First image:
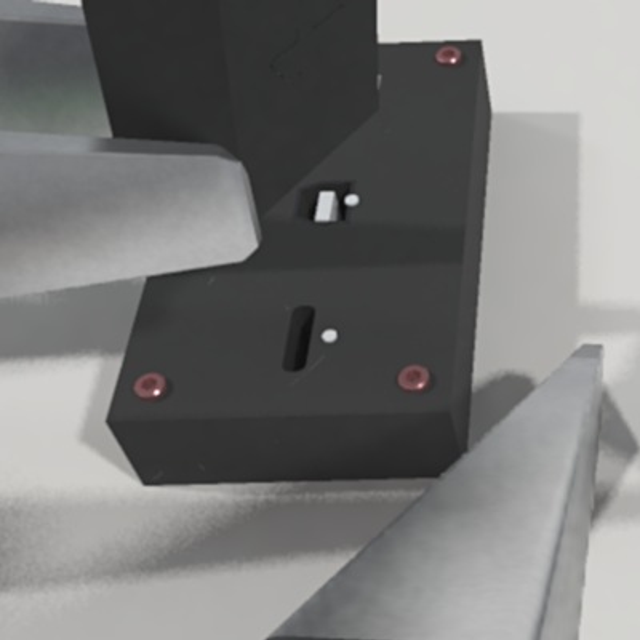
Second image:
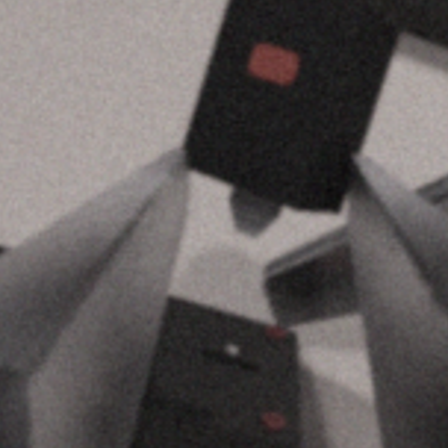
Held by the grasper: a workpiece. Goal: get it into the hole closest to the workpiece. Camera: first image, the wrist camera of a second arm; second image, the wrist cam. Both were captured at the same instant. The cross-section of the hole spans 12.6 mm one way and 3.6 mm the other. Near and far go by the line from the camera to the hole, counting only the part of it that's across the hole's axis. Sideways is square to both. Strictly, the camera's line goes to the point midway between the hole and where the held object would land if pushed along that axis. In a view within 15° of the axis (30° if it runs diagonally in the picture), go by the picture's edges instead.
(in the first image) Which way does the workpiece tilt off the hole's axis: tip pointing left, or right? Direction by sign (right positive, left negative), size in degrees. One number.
-9
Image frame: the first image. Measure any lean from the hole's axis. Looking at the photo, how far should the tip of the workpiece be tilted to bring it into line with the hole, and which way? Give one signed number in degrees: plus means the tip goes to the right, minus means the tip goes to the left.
9°
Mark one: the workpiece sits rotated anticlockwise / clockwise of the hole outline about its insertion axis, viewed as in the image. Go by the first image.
clockwise
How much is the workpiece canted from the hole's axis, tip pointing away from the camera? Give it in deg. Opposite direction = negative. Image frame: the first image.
+5
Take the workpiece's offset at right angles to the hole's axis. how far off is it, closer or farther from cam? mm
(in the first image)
farther, 4.6 mm
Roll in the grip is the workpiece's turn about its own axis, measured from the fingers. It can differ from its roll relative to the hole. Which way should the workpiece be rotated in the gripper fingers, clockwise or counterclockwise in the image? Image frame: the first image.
Counterclockwise
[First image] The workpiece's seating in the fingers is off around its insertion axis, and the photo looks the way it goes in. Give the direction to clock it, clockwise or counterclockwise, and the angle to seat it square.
counterclockwise, 27°
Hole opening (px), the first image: [299, 338]
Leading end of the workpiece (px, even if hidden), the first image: [258, 184]
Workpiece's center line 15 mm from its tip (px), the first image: [248, 97]
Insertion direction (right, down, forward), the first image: [0.04, 0.61, 0.79]
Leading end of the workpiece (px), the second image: [245, 235]
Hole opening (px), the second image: [231, 361]
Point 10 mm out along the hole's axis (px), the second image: [245, 316]
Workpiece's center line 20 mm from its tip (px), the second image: [277, 135]
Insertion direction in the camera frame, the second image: [-0.29, 0.92, 0.26]
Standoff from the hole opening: 0.0262 m
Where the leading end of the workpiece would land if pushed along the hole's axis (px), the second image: [207, 354]
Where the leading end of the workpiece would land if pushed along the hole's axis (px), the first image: [303, 312]
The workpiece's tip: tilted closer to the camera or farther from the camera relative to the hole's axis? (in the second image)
Closer
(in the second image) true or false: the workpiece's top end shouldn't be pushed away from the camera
true
